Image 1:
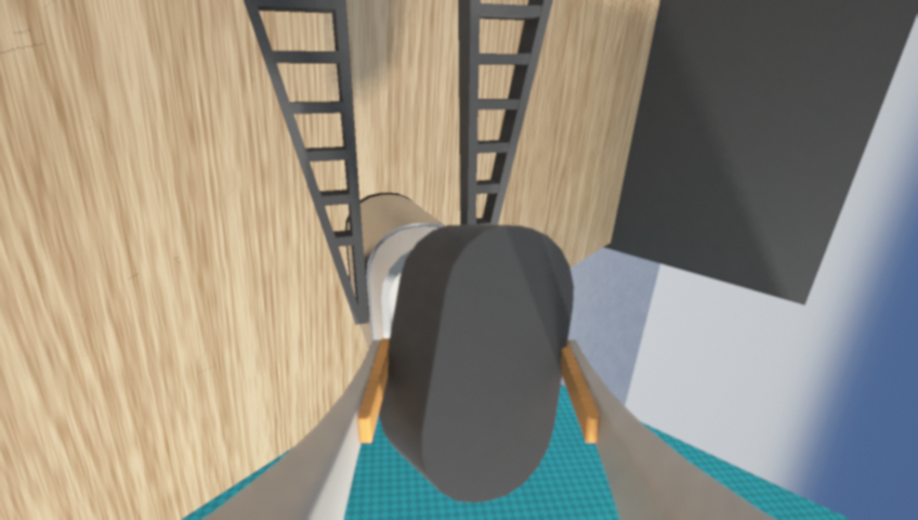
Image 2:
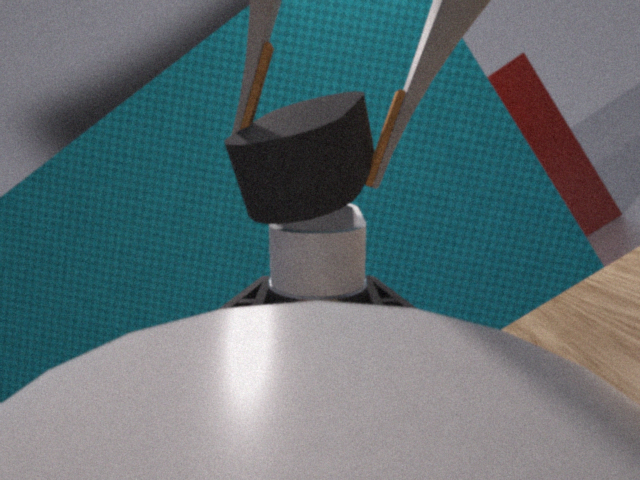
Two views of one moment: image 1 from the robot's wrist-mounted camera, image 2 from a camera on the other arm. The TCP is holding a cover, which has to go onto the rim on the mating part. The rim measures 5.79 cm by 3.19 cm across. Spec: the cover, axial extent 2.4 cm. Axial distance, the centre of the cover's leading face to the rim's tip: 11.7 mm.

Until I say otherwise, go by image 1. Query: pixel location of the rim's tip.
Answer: [439, 338]

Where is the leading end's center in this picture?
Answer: [451, 341]

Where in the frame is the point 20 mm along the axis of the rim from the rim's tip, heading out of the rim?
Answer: [461, 372]

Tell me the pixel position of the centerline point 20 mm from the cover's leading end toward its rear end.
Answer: [495, 359]

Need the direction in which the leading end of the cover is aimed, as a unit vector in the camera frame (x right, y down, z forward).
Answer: [-0.52, -0.06, 0.85]

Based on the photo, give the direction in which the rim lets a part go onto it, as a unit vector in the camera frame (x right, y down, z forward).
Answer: [-0.32, -0.28, 0.91]

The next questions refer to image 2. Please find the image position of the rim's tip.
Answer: [317, 214]

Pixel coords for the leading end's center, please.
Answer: [316, 183]

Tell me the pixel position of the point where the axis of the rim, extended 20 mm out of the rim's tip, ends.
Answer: [317, 158]

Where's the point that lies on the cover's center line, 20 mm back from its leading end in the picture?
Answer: [302, 125]

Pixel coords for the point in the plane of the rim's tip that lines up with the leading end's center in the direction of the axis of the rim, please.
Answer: [317, 217]

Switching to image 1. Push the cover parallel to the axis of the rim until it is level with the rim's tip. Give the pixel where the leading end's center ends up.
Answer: [439, 324]

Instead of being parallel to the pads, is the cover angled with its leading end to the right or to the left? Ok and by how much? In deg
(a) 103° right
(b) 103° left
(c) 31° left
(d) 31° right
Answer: c

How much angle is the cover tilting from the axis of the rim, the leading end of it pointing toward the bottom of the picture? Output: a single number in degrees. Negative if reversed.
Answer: 11

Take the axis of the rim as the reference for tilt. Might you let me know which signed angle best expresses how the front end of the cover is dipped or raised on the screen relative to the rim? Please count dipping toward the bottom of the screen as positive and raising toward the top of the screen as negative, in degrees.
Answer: +11°

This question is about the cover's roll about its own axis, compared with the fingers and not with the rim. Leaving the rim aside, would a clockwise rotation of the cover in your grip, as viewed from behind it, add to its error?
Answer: Yes

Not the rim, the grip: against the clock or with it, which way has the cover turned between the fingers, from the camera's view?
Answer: with

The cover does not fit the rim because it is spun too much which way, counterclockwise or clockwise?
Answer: clockwise

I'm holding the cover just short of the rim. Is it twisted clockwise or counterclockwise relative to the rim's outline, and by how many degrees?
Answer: Clockwise, 18 degrees.

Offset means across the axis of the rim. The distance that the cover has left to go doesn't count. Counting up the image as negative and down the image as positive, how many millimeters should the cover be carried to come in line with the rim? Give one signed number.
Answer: +4.5 mm

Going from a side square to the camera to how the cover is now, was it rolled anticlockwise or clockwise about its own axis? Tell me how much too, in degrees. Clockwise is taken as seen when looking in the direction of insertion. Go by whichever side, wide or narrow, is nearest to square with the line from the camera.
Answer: anticlockwise, 15°

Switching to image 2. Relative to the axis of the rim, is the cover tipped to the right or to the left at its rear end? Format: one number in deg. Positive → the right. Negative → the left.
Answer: -13

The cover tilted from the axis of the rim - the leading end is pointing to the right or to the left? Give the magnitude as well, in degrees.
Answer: right, 13°
